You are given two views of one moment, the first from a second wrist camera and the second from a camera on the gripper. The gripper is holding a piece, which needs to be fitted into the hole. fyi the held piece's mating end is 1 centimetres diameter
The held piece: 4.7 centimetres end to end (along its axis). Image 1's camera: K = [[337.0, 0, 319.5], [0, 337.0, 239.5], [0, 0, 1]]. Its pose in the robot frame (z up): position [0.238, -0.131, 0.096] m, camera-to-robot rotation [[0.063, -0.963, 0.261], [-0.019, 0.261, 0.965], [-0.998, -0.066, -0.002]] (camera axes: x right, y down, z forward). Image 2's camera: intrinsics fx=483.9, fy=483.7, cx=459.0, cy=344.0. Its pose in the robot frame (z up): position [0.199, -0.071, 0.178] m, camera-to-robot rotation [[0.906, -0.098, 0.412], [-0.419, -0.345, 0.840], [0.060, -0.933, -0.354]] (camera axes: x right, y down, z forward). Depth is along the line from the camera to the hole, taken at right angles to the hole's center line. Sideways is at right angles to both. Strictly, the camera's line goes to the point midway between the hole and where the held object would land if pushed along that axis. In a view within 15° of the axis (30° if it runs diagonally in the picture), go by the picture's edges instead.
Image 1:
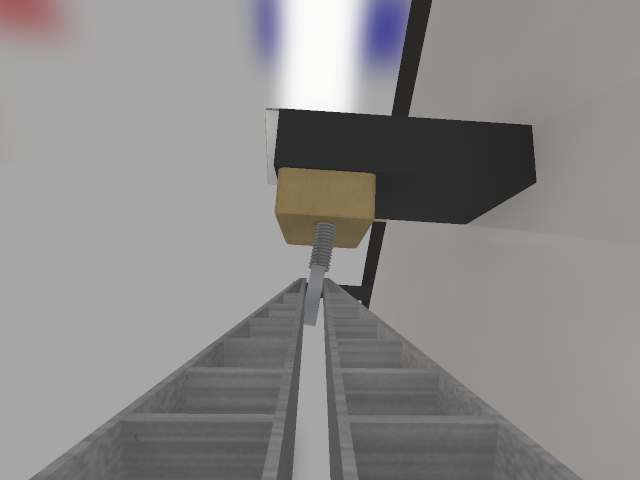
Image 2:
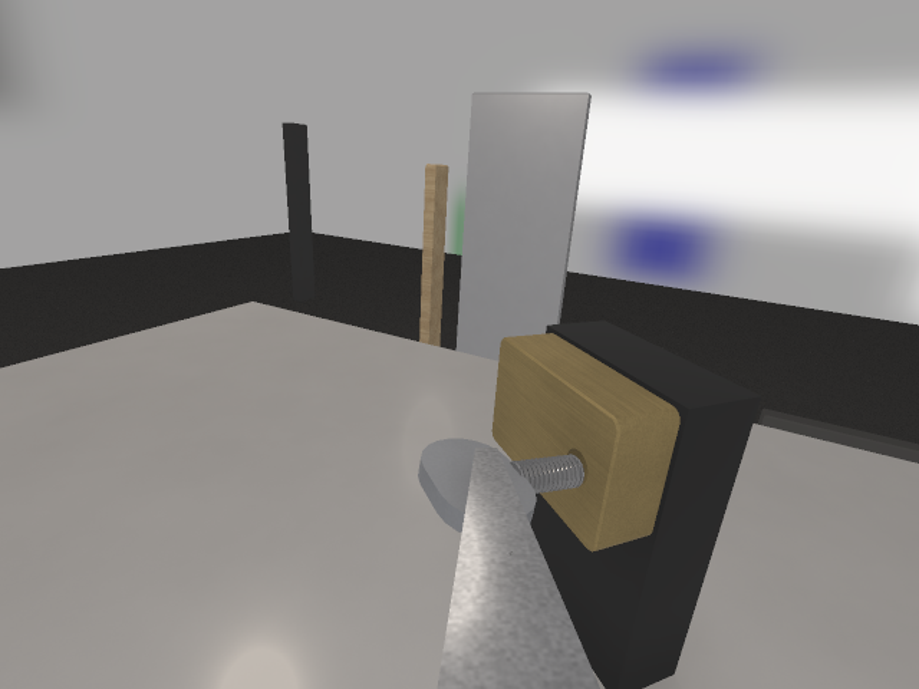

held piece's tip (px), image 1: [326, 225]
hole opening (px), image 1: [323, 223]
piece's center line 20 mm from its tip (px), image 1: [319, 265]
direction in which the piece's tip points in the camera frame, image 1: [0.18, -0.95, 0.25]
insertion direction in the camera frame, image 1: [0.06, -0.97, 0.22]
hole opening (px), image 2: [576, 466]
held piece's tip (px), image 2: [574, 470]
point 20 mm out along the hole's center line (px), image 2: [518, 478]
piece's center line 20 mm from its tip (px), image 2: [518, 478]
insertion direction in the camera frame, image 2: [0.92, -0.08, 0.37]
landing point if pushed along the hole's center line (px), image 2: [576, 470]
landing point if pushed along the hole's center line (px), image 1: [326, 224]
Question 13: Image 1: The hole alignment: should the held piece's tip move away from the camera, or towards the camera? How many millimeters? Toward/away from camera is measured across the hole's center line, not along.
0 mm
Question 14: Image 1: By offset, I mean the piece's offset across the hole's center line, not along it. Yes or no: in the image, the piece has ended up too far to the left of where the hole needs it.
No
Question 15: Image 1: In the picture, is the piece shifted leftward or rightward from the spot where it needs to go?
It's shifted rightward.
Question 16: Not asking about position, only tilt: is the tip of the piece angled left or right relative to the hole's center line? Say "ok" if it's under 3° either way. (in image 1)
right
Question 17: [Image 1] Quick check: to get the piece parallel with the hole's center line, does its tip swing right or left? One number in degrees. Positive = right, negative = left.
-7
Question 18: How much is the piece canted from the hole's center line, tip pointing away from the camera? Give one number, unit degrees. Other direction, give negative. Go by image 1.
2
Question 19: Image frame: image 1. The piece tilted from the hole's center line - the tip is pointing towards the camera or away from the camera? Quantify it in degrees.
2° away
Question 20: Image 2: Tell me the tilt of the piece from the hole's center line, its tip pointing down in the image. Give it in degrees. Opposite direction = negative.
4
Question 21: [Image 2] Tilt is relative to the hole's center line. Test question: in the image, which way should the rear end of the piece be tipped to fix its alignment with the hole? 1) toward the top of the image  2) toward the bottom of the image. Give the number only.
2
